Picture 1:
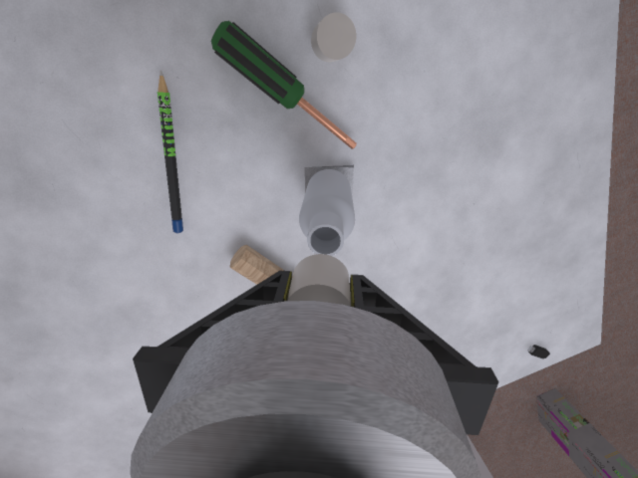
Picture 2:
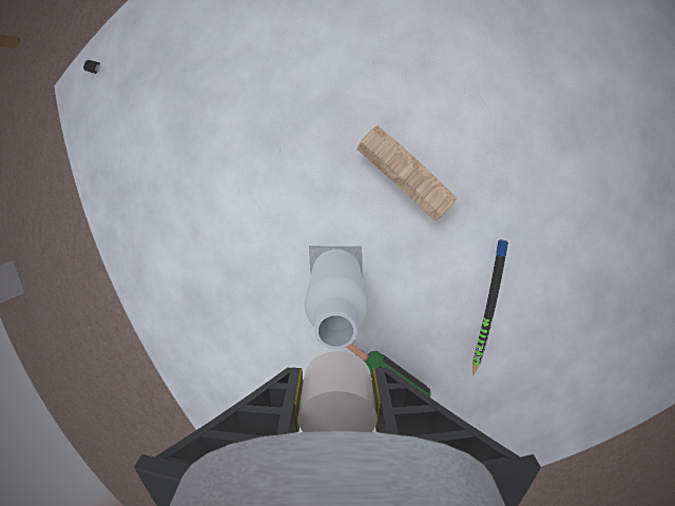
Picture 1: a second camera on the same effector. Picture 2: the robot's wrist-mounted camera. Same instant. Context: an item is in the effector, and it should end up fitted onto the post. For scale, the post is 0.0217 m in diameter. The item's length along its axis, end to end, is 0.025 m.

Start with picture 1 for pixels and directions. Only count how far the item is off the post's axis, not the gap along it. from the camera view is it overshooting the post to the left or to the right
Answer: to the left
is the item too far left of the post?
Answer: yes
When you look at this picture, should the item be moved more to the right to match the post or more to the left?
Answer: right
